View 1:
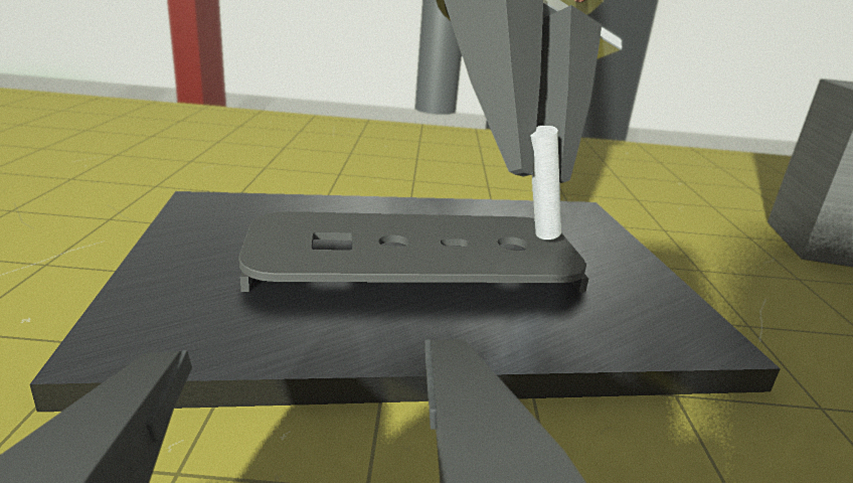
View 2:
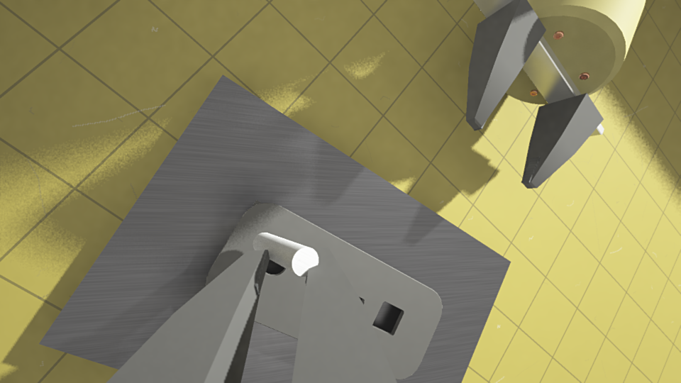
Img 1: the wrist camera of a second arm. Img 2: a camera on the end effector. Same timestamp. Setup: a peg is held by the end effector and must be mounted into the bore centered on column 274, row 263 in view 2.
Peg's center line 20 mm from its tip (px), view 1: (546, 192)
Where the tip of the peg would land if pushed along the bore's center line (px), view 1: (544, 252)

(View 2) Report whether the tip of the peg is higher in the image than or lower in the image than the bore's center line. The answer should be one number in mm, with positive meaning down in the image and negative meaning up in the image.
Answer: -12.9

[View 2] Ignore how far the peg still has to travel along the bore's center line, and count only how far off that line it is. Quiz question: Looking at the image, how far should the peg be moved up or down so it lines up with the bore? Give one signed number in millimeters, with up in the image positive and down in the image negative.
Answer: -12.9 mm

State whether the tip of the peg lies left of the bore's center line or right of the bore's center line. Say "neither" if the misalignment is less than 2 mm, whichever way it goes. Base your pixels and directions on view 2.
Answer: Left

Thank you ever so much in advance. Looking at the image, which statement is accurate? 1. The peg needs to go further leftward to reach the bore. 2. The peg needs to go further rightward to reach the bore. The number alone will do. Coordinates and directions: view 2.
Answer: 2
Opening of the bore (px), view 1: (513, 243)
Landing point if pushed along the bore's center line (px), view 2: (263, 240)
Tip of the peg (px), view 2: (263, 243)
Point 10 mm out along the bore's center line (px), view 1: (516, 223)
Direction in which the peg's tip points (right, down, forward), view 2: [-0.57, 0.00, 0.82]
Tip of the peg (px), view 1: (548, 232)
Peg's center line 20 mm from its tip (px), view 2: (278, 249)
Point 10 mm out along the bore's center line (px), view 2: (275, 267)
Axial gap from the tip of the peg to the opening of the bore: 9.5 mm

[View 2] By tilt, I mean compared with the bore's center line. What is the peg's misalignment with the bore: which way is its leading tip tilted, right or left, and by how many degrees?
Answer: Left, 17 degrees

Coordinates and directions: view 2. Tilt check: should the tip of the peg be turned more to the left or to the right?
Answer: right

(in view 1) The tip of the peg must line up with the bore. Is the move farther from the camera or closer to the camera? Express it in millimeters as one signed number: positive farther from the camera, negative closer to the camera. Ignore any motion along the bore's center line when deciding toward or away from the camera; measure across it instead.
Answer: 3.3

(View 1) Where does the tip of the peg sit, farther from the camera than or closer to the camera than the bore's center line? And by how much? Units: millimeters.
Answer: 3.3 mm closer

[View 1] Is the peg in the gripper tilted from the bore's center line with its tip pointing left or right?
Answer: Right

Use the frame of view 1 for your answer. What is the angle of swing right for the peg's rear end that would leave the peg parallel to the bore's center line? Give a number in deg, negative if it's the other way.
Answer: 11
